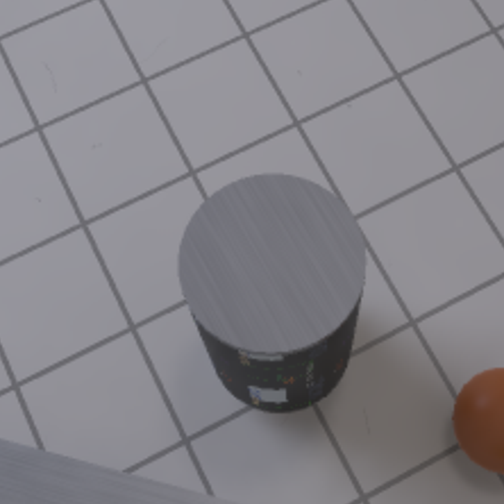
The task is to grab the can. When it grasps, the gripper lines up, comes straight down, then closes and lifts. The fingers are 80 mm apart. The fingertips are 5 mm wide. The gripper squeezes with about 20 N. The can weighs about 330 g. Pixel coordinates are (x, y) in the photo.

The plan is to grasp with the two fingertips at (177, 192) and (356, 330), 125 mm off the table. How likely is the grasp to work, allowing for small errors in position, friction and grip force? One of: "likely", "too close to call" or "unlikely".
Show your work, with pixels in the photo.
Way in: clear.
Between the pads: nothing. They close 3 mm short of it.
Answer: unlikely
